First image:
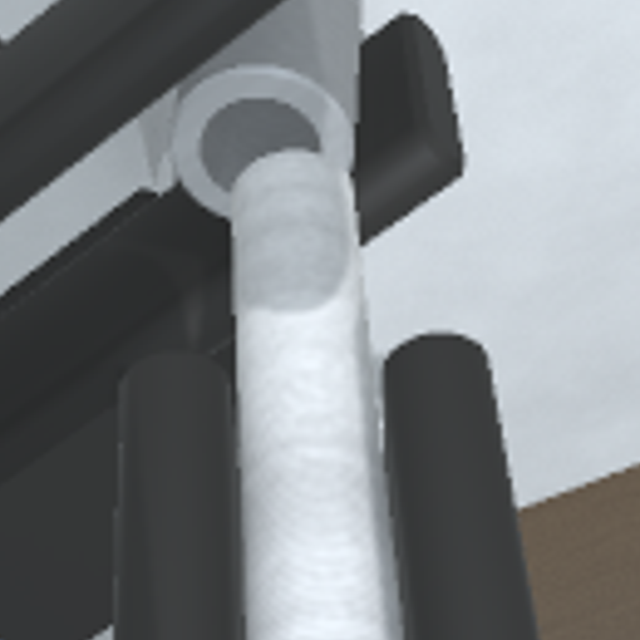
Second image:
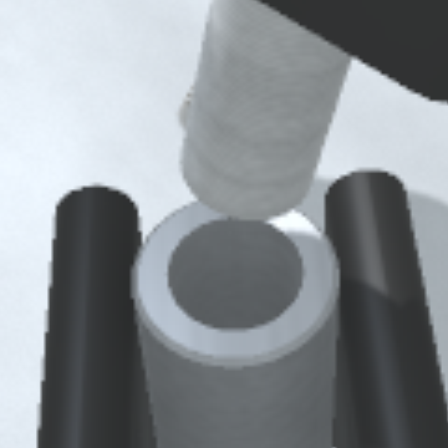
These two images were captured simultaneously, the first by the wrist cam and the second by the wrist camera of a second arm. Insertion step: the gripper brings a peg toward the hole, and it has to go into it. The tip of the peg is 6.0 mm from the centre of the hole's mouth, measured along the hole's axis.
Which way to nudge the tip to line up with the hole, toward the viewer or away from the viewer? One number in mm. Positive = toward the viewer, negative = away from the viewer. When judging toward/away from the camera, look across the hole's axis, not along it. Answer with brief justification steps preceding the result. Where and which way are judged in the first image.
The first image: tip at (291, 185), hole at (260, 150)
The second image: tip at (243, 177), hole at (235, 271)
Let g be the gap along the axis, d the offset away from the first image's camera, and s the offset to the right in the first image
s ≈ 2.4 mm
In the first image it looks 2.0 mm out along the axis: 0.52 g + 0.85 d - 0.02 s = 2.0
In the second image it looks 5.5 mm out along the axis: 0.57 g - 0.6 d + 0.57 s = 5.5
Solving: g = 6.0 mm, d = -1.2 mm
Answer: -1.2
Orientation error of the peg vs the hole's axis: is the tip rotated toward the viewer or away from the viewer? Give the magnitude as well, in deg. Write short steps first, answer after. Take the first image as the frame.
If it were straight, the peg would be seen about 33° from end-on
It's seen about 41° from end-on
Its tail end leans 41 - 33 = 8° away from the viewer, so its tip points toward the viewer
Answer: 8° toward
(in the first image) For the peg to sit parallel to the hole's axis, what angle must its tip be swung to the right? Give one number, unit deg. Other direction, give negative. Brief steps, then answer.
Tip at (291, 185)
30 mm back along its center line: (319, 564)
If it were straight, that would be at (258, 503)
The difference has a component of 69.7 px to the right
At about 19.42 px/mm, that's 69.7 / 19.42 = 3.6 mm
Its tail end leans asin(3.6 / 30) = 7° that way, so its tip points to the left
Answer: 7
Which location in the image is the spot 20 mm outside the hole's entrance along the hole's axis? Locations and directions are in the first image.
(235, 327)
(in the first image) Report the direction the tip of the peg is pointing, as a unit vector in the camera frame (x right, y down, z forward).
[-0.05, -0.66, 0.75]
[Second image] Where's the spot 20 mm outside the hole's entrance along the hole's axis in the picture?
(222, 44)
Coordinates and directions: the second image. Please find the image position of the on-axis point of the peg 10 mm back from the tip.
(272, 65)
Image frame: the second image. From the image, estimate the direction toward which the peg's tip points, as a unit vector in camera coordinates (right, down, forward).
[-0.17, 0.67, 0.72]
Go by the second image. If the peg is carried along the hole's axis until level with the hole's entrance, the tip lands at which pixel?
(246, 237)
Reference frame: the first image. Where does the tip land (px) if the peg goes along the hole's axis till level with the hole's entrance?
(296, 139)
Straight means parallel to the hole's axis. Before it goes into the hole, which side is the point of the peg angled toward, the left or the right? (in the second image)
It's angled toward the left.
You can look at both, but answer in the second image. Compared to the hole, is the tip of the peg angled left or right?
Left.
